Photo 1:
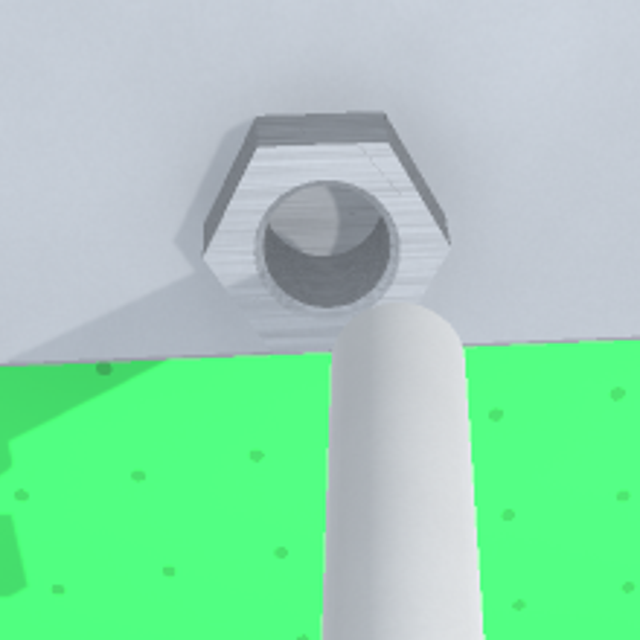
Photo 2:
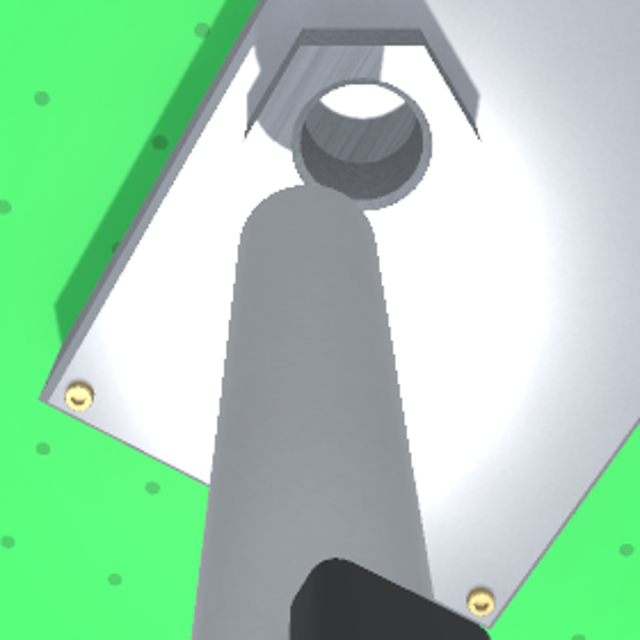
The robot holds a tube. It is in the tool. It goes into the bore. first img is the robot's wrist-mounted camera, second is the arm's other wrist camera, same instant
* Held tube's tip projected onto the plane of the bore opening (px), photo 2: (311, 180)
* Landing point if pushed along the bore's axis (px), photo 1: (386, 274)
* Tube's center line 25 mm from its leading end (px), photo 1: (399, 471)
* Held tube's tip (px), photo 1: (398, 365)

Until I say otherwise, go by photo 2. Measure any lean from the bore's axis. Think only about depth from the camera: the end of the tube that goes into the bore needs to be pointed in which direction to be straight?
Toward the camera

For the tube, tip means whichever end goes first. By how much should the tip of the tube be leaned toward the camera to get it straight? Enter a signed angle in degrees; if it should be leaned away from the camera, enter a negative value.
3°
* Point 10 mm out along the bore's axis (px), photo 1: (330, 288)
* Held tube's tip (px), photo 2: (307, 250)
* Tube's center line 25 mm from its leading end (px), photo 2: (309, 335)
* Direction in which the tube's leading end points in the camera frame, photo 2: [0.00, -0.21, 0.98]
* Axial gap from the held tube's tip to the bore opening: 24.4 mm

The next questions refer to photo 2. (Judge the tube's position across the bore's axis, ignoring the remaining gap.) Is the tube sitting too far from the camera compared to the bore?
Yes

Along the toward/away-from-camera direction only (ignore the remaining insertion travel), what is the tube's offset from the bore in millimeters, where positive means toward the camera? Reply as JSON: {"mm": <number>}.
{"mm": -5.6}
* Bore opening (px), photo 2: (361, 146)
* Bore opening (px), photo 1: (327, 252)

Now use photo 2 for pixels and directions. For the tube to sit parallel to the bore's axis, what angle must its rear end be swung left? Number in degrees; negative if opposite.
2

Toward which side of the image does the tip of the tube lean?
Left
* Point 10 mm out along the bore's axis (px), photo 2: (362, 170)
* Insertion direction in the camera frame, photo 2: [0.04, -0.25, 0.97]
